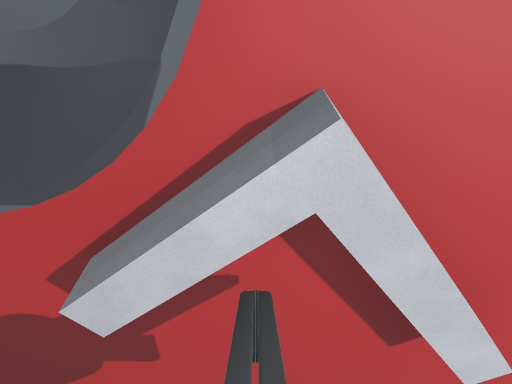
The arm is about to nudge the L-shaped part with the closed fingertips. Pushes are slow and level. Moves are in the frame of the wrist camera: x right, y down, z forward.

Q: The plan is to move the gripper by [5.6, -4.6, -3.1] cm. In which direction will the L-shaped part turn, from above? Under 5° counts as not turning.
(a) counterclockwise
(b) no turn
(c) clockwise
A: b

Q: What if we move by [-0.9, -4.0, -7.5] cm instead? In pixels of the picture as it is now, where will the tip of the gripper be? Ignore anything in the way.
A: [214, 217]
